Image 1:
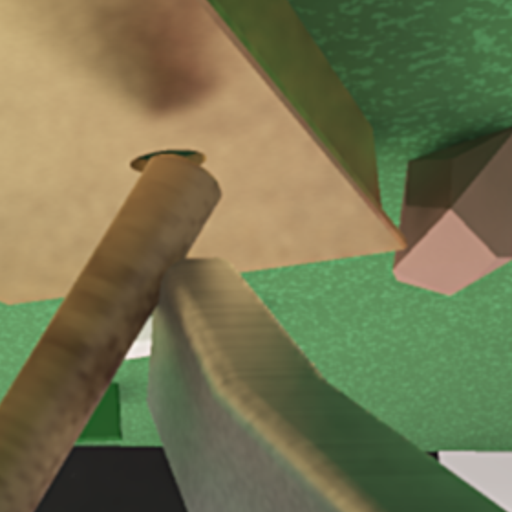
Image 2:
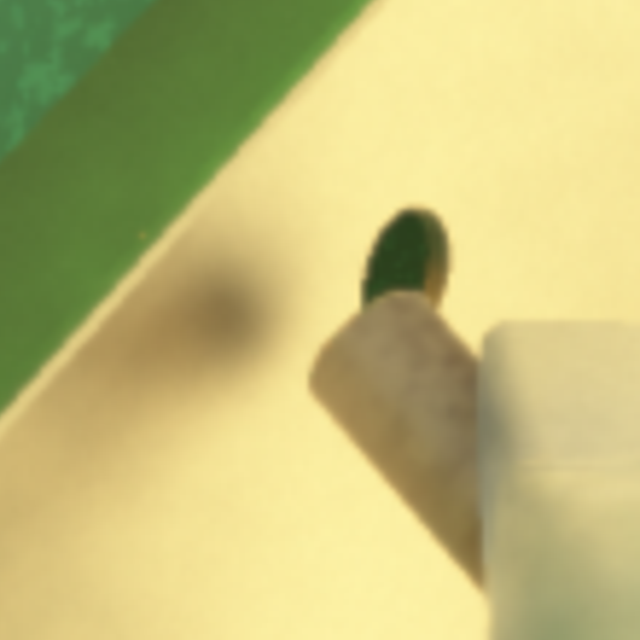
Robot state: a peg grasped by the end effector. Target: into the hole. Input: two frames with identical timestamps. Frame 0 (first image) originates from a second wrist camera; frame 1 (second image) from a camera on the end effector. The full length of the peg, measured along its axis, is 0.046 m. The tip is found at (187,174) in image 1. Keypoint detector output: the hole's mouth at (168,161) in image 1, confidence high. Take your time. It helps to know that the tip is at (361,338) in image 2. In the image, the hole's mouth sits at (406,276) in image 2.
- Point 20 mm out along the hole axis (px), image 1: (183,352)
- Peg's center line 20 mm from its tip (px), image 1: (81,349)
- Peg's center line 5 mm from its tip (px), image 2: (423,409)
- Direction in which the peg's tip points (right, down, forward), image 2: [-0.61, -0.74, 0.27]
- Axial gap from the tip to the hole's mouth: 4.4 mm
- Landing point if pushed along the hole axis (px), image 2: (295,320)
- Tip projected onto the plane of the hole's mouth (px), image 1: (184,130)
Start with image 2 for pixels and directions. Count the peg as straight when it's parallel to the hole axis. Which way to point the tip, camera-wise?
Away from the camera.
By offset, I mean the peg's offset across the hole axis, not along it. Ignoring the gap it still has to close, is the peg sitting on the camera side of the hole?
Yes
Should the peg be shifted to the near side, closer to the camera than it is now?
No
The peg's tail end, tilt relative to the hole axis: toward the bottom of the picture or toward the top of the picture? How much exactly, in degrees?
31° down
